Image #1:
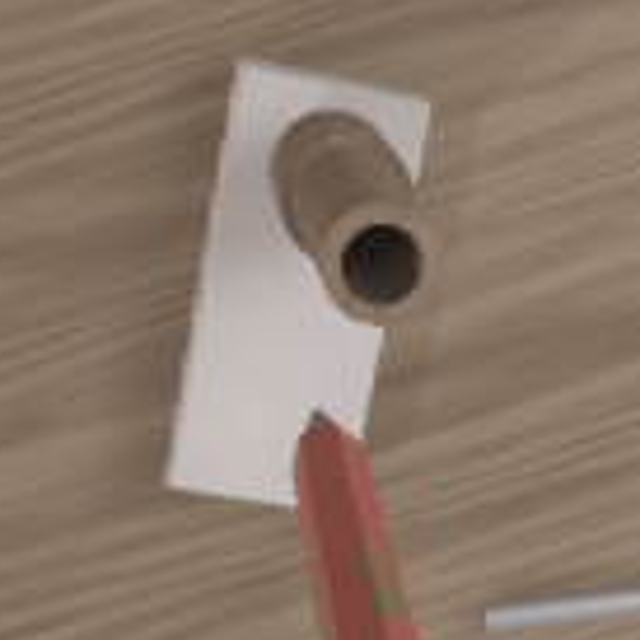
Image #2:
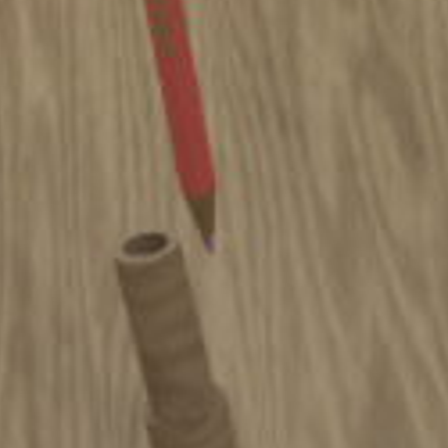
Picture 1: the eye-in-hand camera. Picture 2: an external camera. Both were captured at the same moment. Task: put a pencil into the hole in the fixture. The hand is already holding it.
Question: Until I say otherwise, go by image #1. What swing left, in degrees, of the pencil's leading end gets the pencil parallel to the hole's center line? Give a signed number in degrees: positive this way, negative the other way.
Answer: +1
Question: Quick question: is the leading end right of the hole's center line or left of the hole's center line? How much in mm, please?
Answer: 13.2 mm left
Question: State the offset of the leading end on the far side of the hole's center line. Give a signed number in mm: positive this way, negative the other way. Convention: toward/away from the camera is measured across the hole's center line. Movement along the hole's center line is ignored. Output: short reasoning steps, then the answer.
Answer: Image #1: leading end at x=317, y=410, hole at x=381, y=265
Image #2: leading end at x=210, y=253, hole at x=145, y=244
Let g be the gap along the axis, d the offset away from image #1's camera, and s the offset to the right in image #1
s ≈ -13.2 mm
In image #1 it looks 11.2 mm out along the axis: 0.24 g + 0.96 d + 0.13 s = 11.2
In image #2 it looks -4.7 mm out along the axis: 0.87 g - 0.01 d + 0.49 s = -4.7
Solving: g = 2.2 mm, d = 12.9 mm
Answer: +12.9
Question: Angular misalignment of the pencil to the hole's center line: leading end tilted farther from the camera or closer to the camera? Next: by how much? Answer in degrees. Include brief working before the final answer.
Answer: If it were straight, the pencil would be seen about 17° from end-on
It's seen about 19° from end-on
Its back end leans 19 - 17 = 2° farther from the camera, so its leading end points closer to the camera
Answer: 2° closer
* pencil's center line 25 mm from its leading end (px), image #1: x=334, y=489
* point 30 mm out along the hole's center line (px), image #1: x=416, y=329
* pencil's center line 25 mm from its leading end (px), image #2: x=190, y=145
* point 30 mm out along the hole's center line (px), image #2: x=113, y=116
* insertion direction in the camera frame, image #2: [0.13, 0.81, 0.57]
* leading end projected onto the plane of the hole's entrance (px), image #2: x=213, y=262
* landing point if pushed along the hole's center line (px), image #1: x=315, y=405
